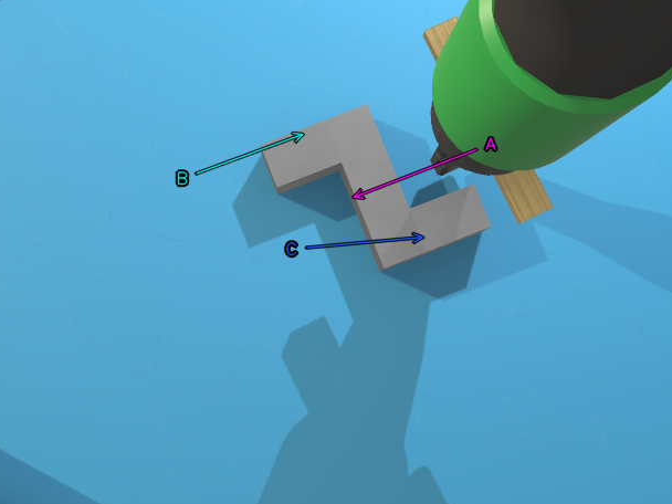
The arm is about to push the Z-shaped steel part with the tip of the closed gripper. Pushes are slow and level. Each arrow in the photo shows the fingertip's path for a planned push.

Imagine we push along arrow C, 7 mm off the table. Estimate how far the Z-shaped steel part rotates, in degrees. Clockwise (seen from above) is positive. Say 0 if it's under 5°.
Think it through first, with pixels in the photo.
The push goes from (306, 247) to (422, 237).
In the photo, it goes mostly right.
The center of mass is at (373, 189).
The push's line passes below the center of mass.
Pushing right, below the center of mass, turns it counterclockwise.
Answer: -33
